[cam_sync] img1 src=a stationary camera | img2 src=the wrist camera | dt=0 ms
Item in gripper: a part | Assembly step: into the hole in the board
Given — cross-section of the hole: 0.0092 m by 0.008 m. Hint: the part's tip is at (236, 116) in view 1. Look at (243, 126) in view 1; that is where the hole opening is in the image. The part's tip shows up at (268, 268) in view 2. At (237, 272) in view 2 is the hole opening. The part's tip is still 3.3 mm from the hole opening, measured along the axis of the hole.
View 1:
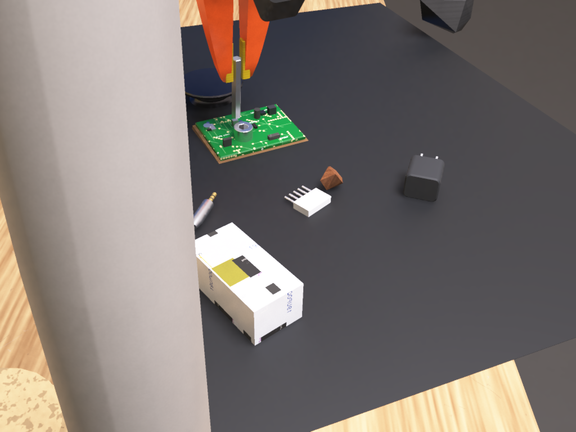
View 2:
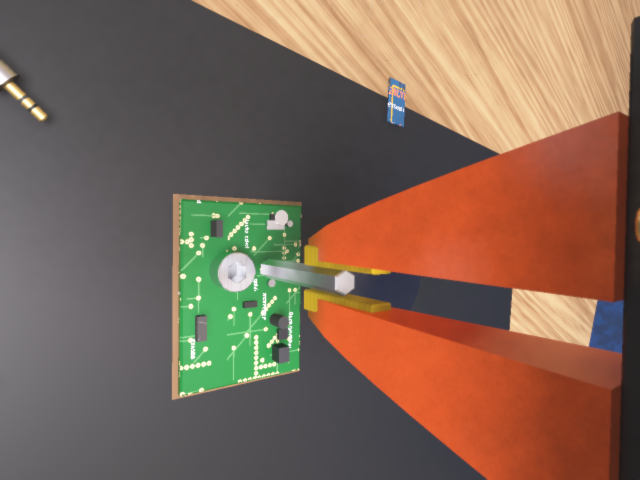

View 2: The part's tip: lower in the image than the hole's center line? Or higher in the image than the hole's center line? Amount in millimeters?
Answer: 4.2 mm higher
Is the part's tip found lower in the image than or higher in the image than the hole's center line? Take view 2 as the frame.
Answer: higher
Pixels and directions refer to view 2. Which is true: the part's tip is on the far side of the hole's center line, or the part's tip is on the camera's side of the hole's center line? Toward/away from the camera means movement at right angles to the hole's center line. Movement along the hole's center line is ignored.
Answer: far side
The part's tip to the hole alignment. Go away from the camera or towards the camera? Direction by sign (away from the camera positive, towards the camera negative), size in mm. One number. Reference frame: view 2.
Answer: -12.2
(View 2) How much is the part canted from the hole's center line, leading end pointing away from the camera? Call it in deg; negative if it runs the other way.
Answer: 4
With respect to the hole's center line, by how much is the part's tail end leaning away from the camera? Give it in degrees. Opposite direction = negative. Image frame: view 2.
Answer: -4
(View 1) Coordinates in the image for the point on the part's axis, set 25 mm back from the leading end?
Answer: (236, 93)
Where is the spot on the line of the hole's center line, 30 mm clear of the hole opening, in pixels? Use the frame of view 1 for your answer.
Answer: (243, 97)
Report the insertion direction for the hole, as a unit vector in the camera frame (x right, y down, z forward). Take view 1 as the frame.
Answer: [-0.05, 0.74, 0.67]
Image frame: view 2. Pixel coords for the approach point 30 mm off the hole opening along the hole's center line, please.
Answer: (270, 279)
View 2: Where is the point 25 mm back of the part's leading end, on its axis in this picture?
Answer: (294, 273)
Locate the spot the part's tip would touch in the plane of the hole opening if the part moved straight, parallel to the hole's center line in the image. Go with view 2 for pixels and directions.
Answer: (264, 267)
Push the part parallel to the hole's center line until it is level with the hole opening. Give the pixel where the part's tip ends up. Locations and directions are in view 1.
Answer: (236, 119)
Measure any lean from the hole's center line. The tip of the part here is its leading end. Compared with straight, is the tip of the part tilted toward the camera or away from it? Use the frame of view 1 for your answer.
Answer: The tip is tilted 4° away from the camera.
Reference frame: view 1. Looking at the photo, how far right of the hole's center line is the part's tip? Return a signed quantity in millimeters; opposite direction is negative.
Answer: -6.5
